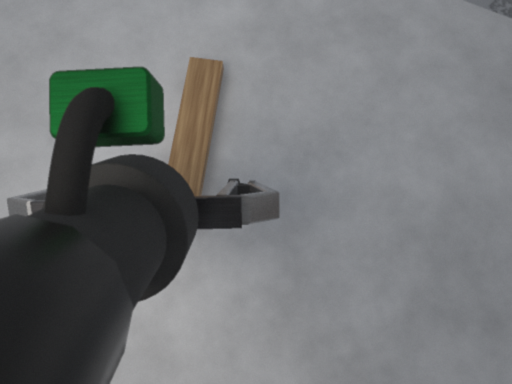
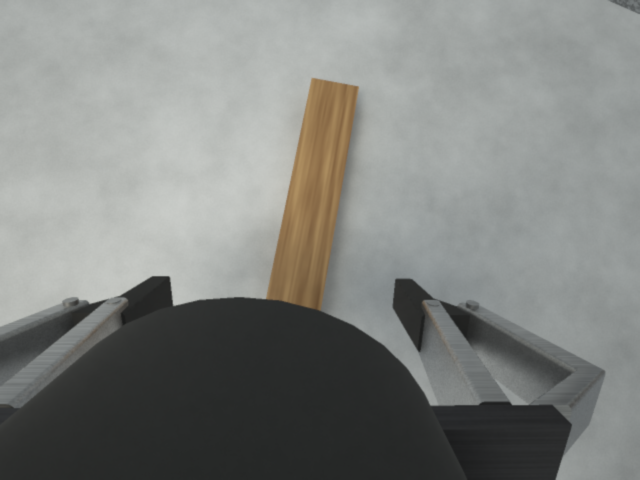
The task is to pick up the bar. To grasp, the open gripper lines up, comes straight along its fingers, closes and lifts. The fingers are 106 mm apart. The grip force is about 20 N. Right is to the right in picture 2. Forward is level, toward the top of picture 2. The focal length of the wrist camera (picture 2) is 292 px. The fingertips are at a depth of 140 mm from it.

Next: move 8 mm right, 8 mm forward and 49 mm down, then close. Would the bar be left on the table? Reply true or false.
false

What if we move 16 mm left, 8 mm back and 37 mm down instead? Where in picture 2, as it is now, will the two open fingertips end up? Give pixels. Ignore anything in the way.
(171, 305) and (349, 306)

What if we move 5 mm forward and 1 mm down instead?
(173, 280) and (392, 283)

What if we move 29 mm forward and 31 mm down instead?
(200, 243) and (376, 245)

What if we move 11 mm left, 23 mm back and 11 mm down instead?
(154, 339) and (367, 339)

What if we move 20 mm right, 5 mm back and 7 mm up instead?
(208, 301) and (441, 303)

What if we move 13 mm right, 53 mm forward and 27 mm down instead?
(223, 201) and (398, 205)

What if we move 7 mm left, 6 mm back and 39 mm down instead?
(188, 302) and (364, 303)
